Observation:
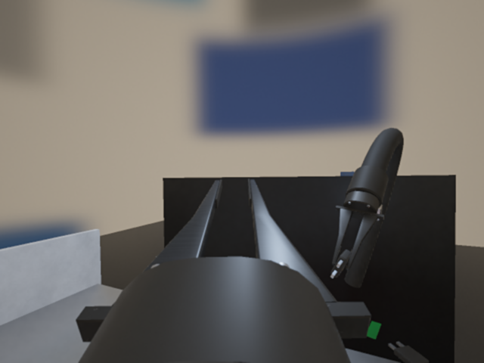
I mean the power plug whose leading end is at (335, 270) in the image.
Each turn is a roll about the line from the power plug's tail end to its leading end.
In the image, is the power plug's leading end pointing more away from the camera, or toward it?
Toward
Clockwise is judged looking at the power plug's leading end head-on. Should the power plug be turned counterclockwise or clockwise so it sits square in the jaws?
Counterclockwise
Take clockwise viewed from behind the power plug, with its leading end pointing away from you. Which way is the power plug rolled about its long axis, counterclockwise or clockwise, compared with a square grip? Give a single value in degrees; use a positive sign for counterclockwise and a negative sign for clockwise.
18
